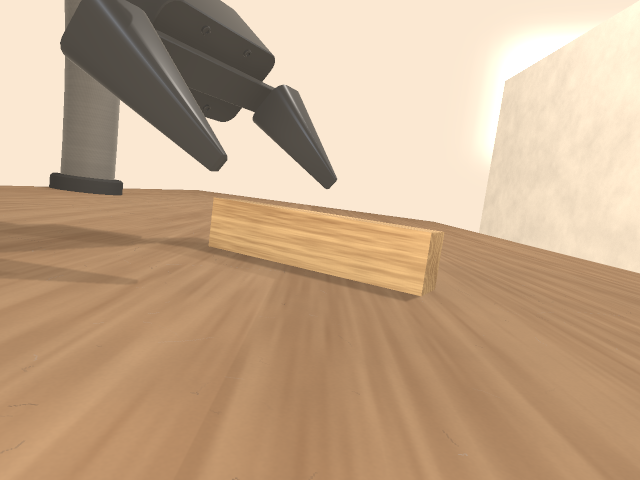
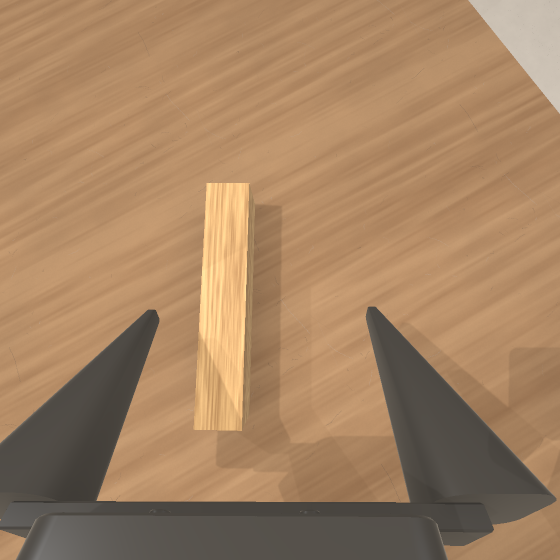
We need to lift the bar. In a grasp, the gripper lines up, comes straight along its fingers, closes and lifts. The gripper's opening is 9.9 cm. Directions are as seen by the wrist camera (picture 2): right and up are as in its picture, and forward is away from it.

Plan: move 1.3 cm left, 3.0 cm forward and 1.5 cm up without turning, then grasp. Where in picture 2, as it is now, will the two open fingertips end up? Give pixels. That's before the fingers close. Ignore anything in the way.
(155, 282) and (328, 280)

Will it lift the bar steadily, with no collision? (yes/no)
yes
